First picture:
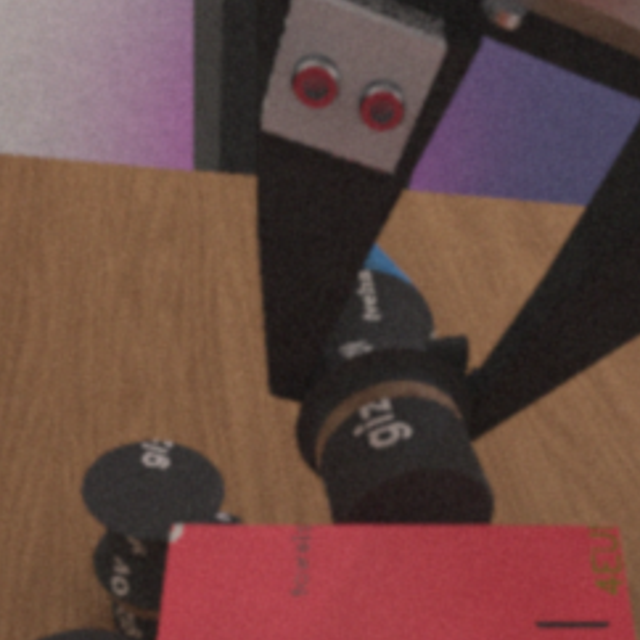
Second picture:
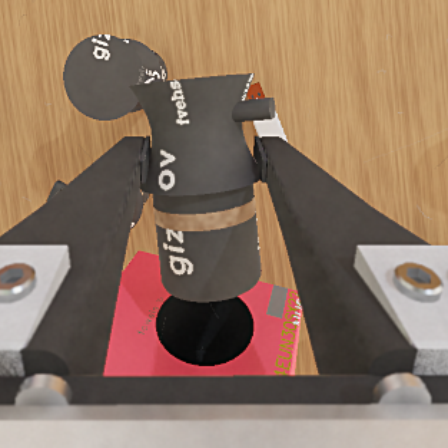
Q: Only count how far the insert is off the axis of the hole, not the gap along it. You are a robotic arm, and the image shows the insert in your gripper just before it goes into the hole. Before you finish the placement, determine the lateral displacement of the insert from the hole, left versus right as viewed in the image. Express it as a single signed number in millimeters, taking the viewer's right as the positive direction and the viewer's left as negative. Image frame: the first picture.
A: +1.3 mm
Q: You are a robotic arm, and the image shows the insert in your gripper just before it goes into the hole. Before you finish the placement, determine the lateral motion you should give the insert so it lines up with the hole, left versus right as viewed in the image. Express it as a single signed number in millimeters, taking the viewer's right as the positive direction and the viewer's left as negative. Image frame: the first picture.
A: -1.3 mm
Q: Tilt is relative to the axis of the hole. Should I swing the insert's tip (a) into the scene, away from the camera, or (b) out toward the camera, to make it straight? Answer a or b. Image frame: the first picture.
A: a
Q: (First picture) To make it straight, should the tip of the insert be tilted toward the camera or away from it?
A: The tip should be tilted 14.0° away from the camera.
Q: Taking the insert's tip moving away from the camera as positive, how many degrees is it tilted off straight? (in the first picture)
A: -14.0°
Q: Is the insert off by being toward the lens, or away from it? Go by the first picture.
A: Away from the lens, 1.6 mm.
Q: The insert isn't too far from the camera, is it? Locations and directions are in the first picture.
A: Yes, it is.
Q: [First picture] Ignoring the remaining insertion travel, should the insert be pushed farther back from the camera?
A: No.
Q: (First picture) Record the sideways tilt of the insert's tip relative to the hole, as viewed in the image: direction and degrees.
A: Right, 12.4°
